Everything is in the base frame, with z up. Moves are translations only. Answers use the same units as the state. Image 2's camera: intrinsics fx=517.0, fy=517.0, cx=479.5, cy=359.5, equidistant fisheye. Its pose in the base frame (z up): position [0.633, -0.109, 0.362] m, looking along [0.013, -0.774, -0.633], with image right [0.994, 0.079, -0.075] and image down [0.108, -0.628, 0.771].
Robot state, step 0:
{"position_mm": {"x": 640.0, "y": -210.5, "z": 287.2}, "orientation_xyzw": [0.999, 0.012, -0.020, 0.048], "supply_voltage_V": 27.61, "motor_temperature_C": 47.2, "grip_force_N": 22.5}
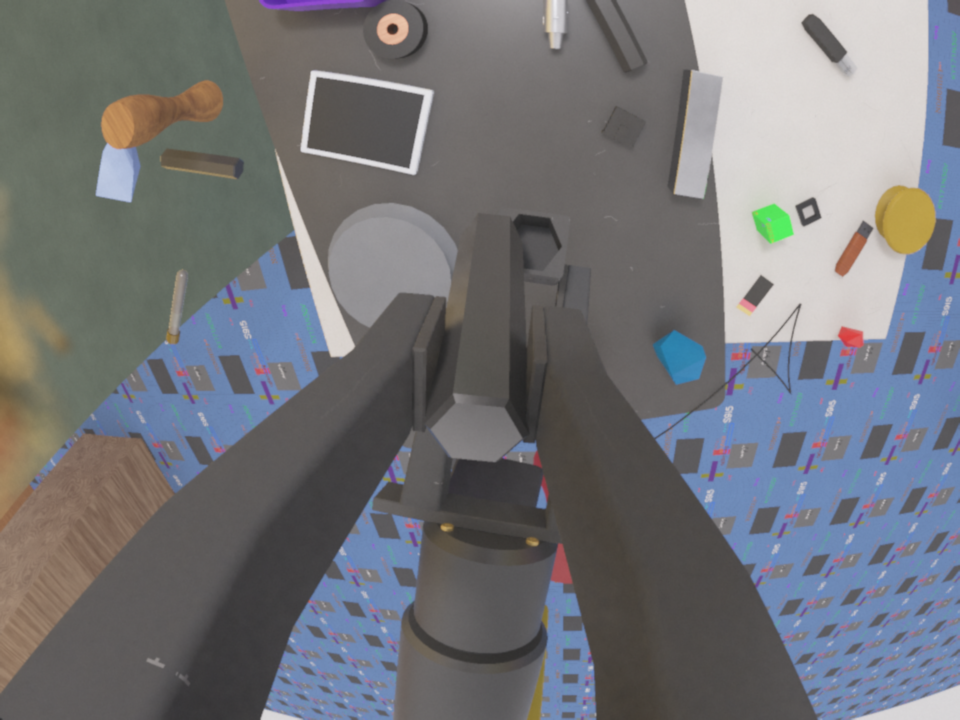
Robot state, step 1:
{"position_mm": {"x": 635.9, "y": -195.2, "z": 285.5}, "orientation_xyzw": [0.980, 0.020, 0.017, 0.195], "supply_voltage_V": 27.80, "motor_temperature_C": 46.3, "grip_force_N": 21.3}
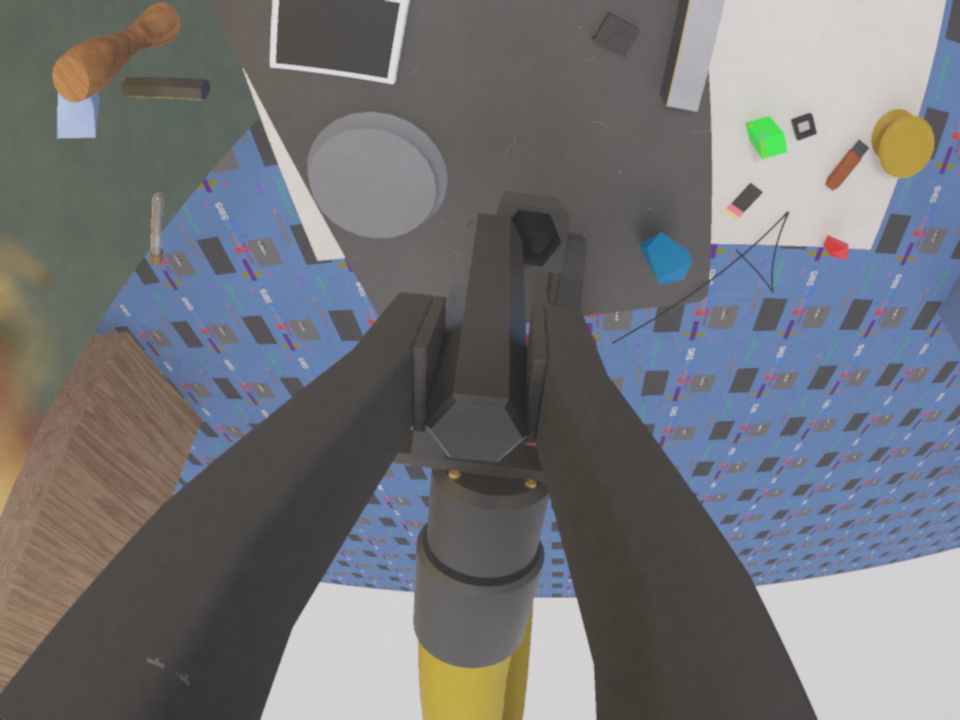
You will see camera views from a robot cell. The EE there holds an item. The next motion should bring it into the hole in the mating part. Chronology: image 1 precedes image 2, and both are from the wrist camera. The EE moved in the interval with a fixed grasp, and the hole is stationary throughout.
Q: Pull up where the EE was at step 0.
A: {"x": 640.0, "y": -210.5, "z": 287.2}
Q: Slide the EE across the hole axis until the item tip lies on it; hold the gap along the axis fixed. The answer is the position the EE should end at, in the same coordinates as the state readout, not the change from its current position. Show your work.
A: Now at {"x": 635.9, "y": -195.2, "z": 285.5}
Move by {"x": 12.1, "y": 0.9, "z": 0.1}
x: 635.9 + 12.1 = 648.0
y: -195.2 + 0.9 = -194.3
z: 285.5 + 0.1 = 285.6
Answer: {"x": 648.0, "y": -194.3, "z": 285.6}
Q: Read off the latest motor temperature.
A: 46.3 C
